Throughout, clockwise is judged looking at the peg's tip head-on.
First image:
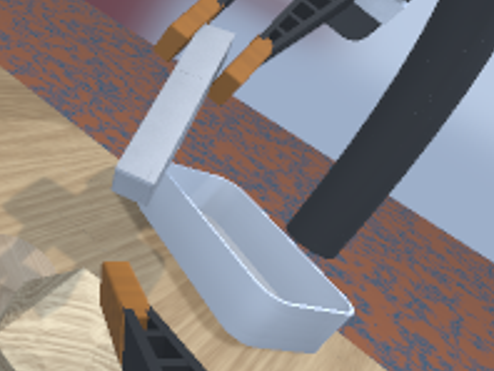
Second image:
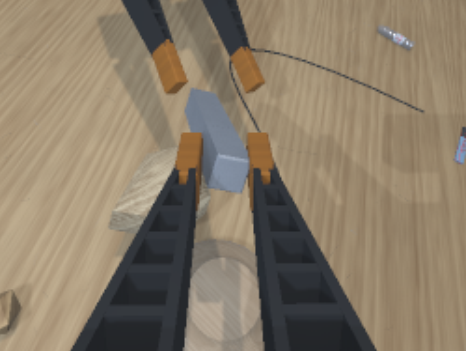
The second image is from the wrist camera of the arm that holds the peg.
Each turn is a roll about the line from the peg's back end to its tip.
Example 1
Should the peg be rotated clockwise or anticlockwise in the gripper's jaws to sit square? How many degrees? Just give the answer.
Clockwise, 16.8 degrees
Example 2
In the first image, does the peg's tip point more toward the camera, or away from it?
Toward
